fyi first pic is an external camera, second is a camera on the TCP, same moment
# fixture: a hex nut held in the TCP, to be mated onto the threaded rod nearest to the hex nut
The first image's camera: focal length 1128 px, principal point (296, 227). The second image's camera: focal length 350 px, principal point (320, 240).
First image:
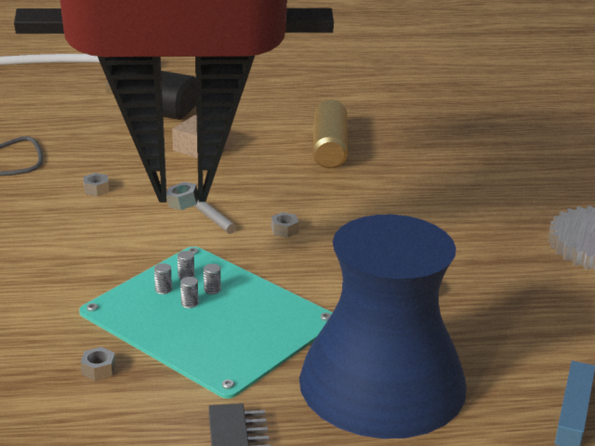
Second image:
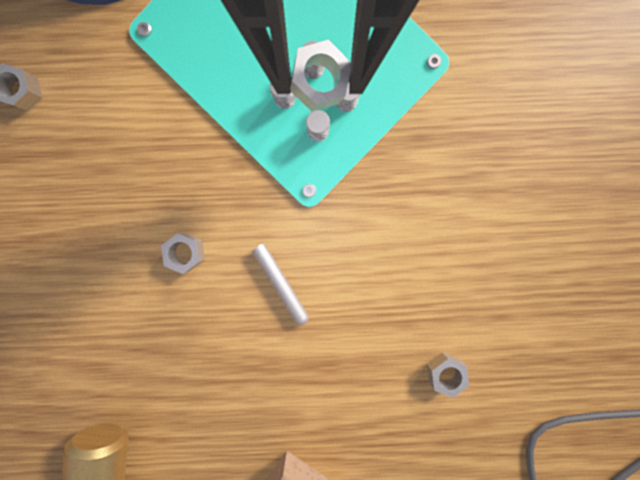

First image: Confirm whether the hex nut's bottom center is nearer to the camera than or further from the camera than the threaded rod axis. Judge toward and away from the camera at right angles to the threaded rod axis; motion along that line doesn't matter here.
Nearer
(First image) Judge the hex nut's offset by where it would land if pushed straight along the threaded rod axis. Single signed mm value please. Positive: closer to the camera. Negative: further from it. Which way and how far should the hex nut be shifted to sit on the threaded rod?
-1.5
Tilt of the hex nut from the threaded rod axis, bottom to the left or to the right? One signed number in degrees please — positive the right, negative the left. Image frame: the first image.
11
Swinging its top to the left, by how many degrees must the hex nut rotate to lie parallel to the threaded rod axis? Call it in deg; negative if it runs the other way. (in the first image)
-11
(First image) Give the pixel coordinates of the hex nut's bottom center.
(184, 202)
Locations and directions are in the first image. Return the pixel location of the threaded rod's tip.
(185, 254)
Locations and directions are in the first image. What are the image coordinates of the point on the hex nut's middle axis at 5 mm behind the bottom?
(181, 192)
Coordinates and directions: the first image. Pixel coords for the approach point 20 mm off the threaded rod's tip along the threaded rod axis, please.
(184, 217)
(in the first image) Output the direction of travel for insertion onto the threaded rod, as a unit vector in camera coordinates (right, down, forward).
[-0.03, 0.86, 0.51]
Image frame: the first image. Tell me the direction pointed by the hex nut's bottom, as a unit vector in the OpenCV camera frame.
[0.17, 0.86, 0.48]
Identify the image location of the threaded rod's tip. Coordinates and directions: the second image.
(317, 121)
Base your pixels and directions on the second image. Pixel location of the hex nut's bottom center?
(316, 82)
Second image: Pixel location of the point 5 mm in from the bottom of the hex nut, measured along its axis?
(320, 75)
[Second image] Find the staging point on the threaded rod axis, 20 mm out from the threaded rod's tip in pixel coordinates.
(317, 100)
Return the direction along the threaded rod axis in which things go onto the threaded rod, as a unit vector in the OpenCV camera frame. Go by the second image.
[0.00, -0.05, 1.00]
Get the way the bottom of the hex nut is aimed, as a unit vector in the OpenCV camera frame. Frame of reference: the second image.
[-0.19, -0.09, 0.98]
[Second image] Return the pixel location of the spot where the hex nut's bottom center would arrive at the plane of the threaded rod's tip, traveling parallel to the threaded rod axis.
(317, 117)
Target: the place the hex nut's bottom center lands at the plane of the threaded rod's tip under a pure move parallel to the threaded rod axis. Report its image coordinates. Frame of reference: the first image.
(185, 256)
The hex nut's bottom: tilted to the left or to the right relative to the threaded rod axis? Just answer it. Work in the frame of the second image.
Left
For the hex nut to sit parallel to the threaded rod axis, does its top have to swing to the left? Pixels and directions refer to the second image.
Yes
